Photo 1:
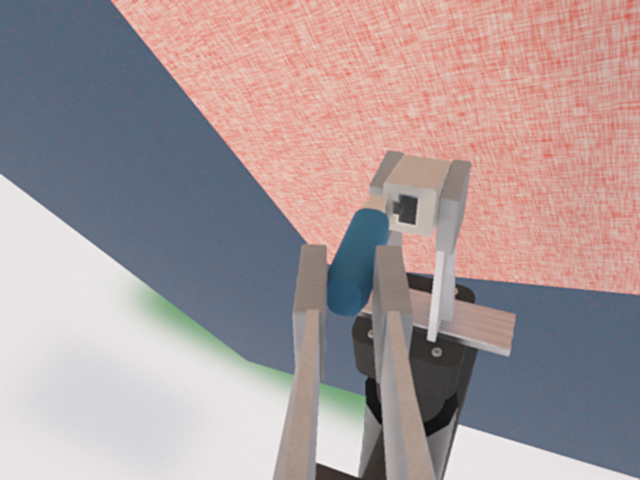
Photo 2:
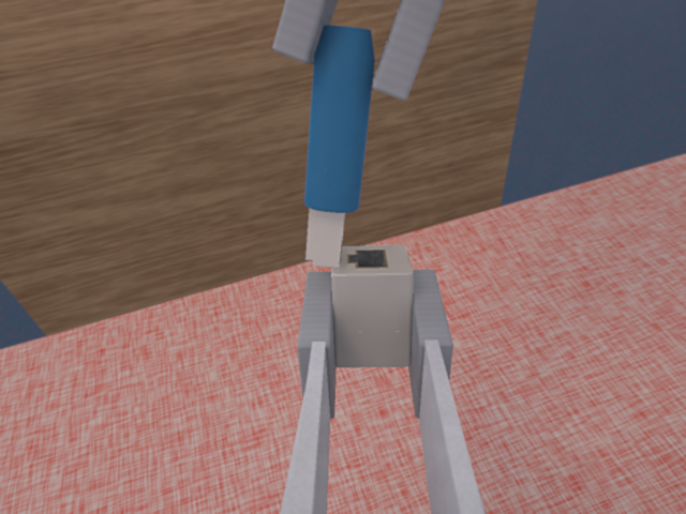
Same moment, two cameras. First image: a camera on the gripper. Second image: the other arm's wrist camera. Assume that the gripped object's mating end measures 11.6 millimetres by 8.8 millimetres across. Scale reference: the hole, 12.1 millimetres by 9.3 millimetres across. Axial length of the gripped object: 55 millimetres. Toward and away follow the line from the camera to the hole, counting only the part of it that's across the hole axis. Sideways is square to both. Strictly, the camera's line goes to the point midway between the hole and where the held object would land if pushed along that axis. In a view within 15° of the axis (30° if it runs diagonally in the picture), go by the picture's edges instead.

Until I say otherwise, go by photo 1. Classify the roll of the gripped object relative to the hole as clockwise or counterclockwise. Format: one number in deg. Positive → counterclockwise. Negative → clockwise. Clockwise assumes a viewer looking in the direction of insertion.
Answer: -1
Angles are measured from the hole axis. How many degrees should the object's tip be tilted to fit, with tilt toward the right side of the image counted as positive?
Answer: 6°
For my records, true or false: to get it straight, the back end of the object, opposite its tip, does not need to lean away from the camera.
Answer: False
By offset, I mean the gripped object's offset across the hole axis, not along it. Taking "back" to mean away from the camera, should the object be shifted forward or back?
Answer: forward
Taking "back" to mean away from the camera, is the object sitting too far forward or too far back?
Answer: too far back
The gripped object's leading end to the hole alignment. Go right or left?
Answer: Right
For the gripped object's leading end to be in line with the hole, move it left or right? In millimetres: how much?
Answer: Right, 10.1 mm
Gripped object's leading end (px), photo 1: [378, 208]
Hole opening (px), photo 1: [407, 210]
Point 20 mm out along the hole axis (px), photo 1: [393, 237]
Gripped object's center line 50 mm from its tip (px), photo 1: [347, 288]
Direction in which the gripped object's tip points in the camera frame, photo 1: [0.29, -0.54, 0.79]
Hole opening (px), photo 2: [371, 258]
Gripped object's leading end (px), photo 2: [327, 259]
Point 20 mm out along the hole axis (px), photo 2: [370, 184]
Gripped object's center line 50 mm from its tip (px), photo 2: [345, 54]
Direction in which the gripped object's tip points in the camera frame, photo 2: [-0.09, 0.93, 0.35]
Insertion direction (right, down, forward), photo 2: [0.03, 0.93, 0.36]
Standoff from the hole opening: 0.6 mm
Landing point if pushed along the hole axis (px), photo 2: [327, 261]
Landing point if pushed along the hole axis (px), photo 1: [378, 207]
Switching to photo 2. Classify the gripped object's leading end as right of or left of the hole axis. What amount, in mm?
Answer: Left, 11.5 mm
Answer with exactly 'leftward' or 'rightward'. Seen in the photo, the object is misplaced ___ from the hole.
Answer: leftward
